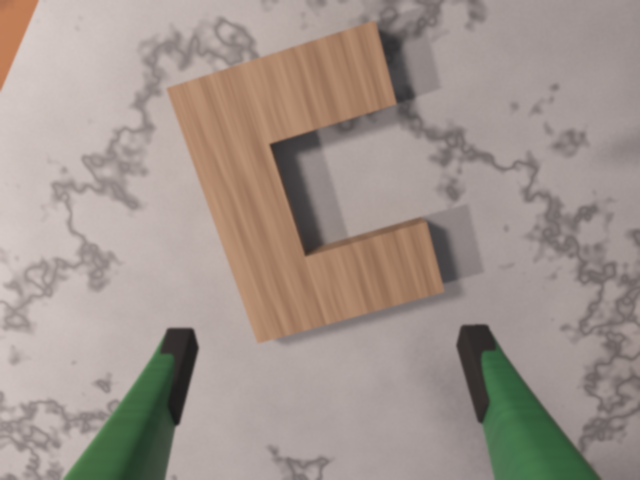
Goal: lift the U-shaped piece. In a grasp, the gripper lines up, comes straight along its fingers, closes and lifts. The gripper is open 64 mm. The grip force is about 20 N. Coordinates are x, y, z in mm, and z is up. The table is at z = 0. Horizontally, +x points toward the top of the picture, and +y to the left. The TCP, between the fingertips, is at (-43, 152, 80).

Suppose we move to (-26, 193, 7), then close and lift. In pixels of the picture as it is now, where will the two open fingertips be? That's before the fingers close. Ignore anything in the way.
(139, 215) and (303, 213)

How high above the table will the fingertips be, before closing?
7 mm

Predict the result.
It's held firmly, and lifts cleanly.
